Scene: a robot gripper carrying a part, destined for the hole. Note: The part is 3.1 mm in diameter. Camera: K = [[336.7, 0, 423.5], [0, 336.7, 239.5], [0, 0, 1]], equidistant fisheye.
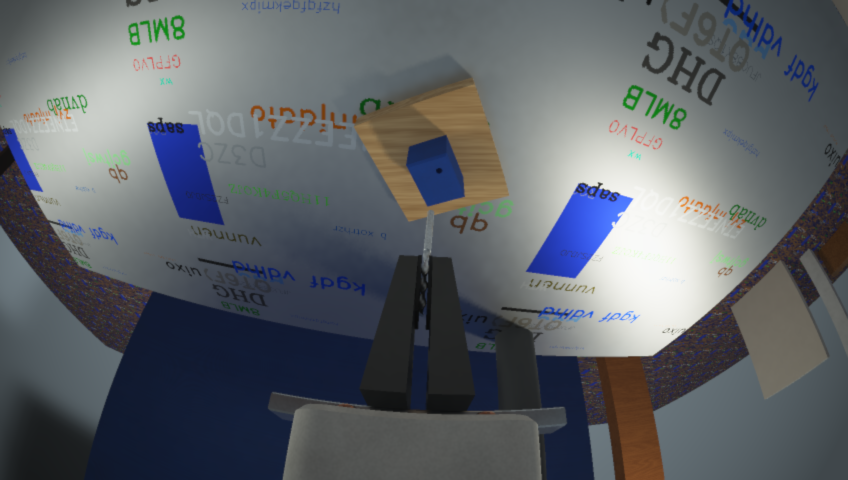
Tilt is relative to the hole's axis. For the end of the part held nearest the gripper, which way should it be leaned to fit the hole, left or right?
right
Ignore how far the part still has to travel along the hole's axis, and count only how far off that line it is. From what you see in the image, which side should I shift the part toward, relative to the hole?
The right
